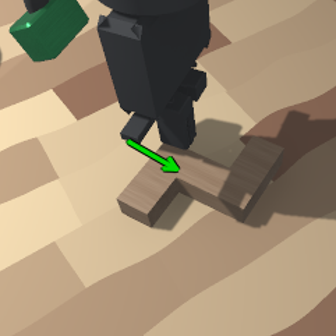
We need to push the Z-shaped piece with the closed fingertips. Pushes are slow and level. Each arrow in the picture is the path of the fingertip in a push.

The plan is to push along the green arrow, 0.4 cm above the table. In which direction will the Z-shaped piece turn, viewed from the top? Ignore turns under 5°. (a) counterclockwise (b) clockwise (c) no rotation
c
